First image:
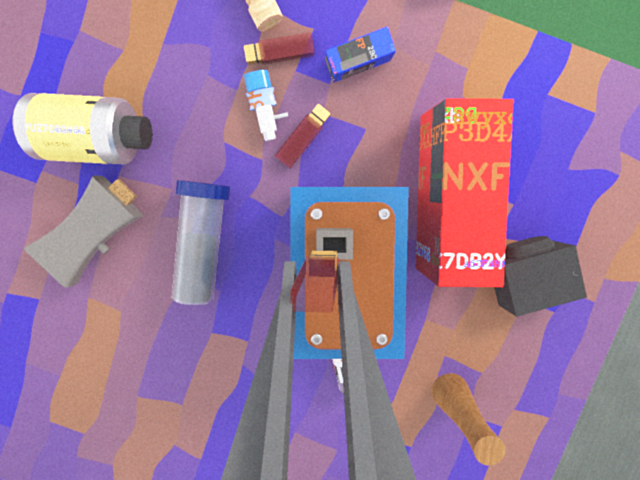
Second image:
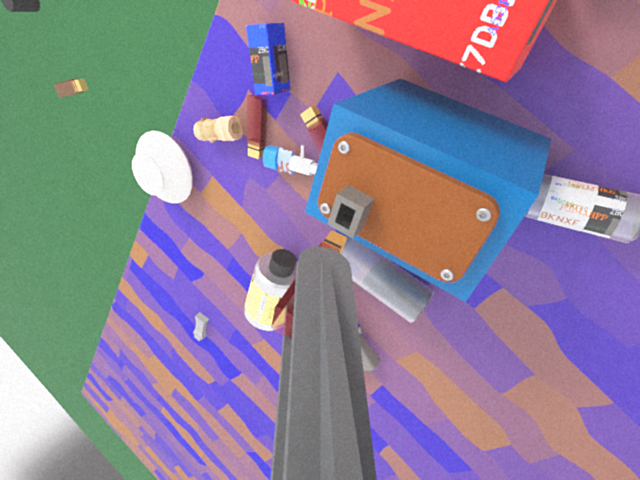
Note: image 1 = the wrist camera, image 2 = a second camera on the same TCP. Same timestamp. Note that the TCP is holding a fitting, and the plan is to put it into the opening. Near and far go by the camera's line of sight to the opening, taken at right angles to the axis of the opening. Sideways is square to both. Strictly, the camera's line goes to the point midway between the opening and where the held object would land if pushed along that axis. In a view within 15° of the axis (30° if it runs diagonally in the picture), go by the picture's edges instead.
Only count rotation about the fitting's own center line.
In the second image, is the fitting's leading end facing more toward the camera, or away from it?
Away
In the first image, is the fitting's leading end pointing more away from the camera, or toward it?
Away
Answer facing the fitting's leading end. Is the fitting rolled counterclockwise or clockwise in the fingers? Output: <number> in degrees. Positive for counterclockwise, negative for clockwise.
0
